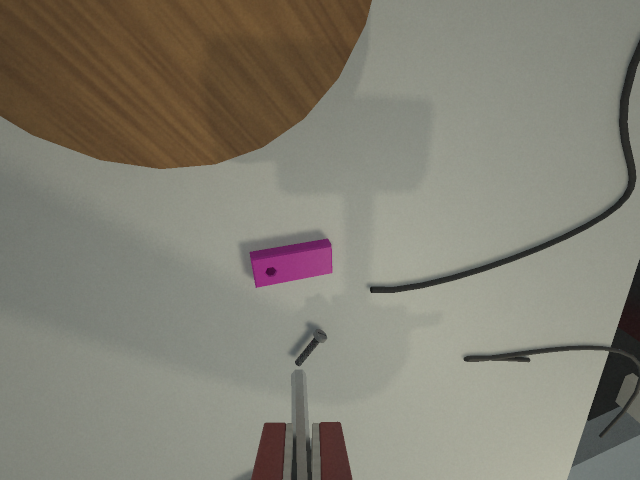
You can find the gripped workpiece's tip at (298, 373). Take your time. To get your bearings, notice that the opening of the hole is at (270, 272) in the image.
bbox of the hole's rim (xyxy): [265, 267, 276, 276]
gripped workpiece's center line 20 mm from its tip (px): (300, 421)
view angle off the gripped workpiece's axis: 46°
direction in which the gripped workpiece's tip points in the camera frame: [-0.08, -0.41, 0.91]

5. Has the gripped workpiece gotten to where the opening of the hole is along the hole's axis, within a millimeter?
no
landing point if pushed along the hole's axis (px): (274, 274)
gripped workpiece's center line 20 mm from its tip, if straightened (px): (310, 423)

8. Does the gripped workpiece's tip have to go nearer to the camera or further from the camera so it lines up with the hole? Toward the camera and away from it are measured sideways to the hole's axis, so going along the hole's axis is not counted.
nearer

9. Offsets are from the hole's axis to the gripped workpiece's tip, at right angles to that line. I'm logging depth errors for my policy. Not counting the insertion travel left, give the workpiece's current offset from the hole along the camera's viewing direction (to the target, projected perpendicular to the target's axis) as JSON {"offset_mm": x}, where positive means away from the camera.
{"offset_mm": 2}

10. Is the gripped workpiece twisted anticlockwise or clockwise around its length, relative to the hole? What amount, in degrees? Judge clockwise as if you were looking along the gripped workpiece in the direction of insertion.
Hard to tell from this view: somewhere between 12° clockwise and 16° anticlockwise. I'd look again from closer, or from another side.

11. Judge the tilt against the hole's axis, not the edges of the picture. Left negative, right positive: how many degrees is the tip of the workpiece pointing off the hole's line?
9°

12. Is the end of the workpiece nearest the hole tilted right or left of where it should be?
right

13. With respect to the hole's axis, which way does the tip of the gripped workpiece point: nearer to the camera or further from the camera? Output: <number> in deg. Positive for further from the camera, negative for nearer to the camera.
+7

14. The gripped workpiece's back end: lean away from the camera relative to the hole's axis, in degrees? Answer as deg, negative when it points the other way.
-7
